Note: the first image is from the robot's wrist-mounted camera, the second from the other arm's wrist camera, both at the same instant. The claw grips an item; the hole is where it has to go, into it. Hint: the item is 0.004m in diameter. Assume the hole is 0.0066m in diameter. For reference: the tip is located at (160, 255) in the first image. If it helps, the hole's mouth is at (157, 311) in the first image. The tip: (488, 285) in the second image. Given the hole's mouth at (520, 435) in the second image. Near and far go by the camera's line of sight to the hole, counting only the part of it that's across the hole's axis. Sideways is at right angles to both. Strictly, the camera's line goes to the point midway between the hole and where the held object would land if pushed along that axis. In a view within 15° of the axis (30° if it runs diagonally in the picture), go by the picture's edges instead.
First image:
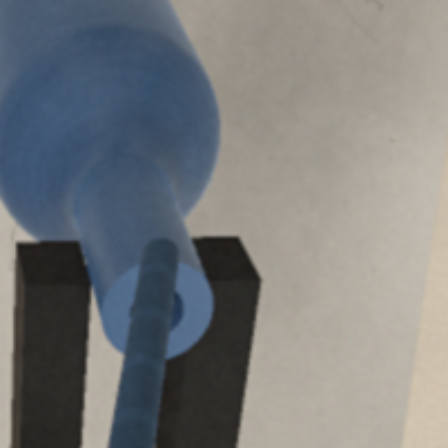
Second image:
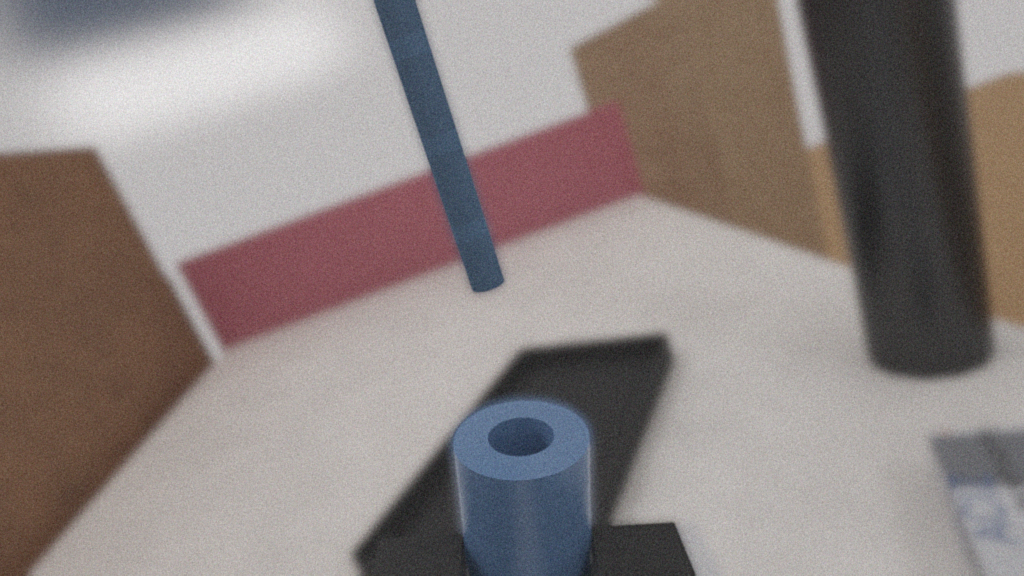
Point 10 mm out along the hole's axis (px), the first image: (170, 354)
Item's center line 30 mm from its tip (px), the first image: (138, 400)
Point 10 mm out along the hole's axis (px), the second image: (515, 345)
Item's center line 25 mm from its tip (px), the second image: (413, 58)
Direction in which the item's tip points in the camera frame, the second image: [0.28, 0.90, 0.34]
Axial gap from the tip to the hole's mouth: 11.3 mm
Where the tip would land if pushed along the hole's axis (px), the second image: (495, 374)
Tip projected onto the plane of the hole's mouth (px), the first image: (145, 210)

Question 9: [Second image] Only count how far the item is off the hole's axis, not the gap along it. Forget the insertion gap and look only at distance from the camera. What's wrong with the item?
Too far from the camera.

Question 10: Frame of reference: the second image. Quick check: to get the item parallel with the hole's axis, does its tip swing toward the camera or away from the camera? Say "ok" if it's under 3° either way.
ok

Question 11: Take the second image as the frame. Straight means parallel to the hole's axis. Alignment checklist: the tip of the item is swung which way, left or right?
right

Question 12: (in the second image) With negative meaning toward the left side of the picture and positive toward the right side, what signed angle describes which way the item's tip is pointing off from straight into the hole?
+13°
